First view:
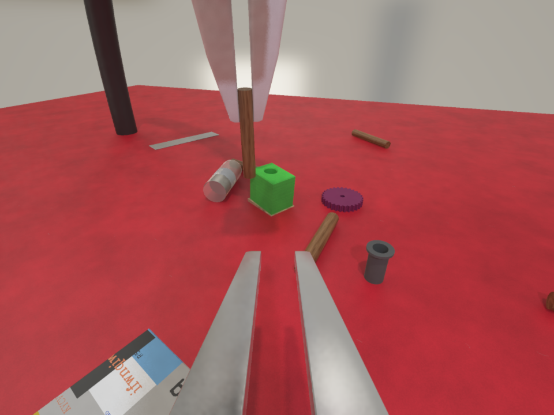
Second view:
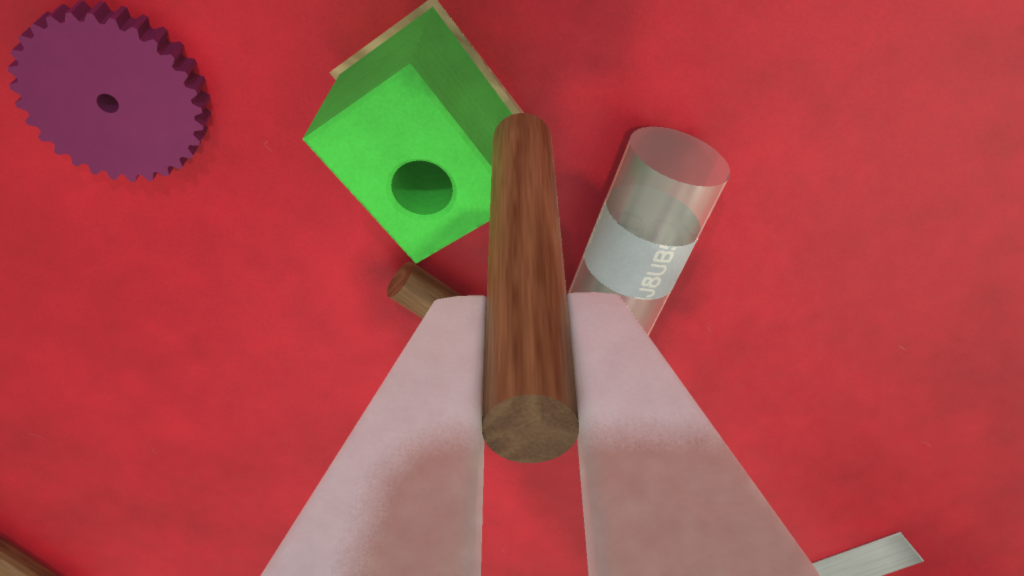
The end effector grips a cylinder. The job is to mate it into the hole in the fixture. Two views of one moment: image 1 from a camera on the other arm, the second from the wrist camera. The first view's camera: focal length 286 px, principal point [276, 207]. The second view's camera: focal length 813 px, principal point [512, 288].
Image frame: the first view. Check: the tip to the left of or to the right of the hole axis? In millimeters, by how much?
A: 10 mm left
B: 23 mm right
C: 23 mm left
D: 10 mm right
C
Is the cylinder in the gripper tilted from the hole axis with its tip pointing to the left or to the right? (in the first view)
Right
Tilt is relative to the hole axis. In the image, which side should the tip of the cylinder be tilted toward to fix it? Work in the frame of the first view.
Left
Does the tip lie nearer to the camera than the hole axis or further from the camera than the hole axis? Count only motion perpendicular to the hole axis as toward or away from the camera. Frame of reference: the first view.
Nearer
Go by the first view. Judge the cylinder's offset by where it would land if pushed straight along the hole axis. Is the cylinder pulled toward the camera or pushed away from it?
pulled
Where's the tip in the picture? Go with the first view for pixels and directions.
[249, 175]
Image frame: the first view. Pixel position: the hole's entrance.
[270, 170]
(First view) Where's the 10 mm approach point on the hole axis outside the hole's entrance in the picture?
[271, 162]
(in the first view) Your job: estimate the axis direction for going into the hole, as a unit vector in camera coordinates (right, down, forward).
[-0.05, 0.82, 0.56]
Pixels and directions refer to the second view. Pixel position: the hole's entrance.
[421, 190]
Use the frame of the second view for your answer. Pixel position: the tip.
[522, 140]
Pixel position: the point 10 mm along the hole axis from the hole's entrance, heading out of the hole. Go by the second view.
[415, 212]
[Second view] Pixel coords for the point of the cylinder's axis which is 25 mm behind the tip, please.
[523, 197]
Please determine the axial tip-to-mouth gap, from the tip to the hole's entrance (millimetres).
0
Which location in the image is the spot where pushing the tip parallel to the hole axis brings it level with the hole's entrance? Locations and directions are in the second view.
[522, 139]
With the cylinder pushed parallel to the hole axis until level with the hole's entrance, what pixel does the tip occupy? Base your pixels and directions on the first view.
[249, 176]
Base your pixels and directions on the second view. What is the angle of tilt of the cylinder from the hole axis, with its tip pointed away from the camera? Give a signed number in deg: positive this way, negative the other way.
1
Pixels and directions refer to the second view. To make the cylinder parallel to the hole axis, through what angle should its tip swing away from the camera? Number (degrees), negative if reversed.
-1
